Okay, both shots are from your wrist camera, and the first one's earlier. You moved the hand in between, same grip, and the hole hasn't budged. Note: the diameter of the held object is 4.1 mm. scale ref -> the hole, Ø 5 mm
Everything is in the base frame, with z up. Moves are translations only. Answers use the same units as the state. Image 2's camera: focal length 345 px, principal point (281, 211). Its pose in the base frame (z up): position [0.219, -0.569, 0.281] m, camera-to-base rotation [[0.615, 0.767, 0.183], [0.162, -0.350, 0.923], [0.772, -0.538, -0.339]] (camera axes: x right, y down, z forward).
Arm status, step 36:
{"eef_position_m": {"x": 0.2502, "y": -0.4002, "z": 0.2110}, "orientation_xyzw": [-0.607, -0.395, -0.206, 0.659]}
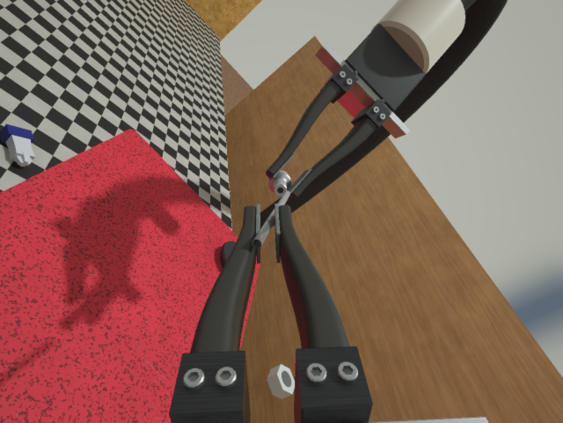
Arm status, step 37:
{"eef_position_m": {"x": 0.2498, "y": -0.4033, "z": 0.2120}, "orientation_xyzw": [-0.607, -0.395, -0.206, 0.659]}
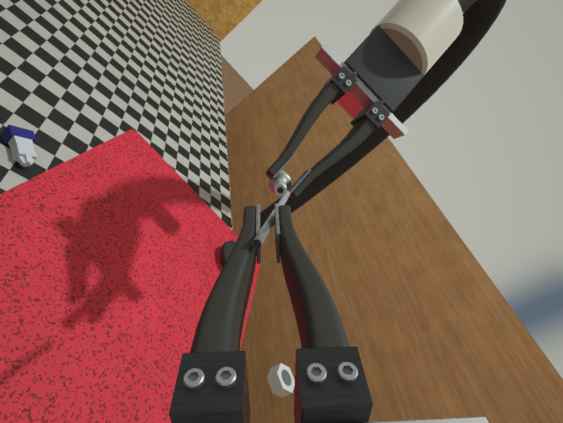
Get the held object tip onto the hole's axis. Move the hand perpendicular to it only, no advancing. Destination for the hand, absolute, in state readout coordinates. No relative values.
{"x": 0.2466, "y": -0.4042, "z": 0.2080}
